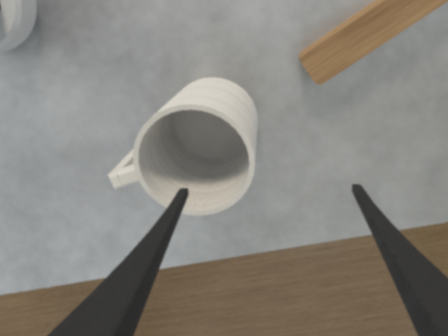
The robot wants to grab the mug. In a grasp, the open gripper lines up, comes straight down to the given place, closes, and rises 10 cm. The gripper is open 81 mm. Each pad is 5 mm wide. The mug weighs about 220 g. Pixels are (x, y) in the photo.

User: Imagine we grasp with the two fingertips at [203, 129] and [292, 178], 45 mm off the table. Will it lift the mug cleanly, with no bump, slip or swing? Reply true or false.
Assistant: true
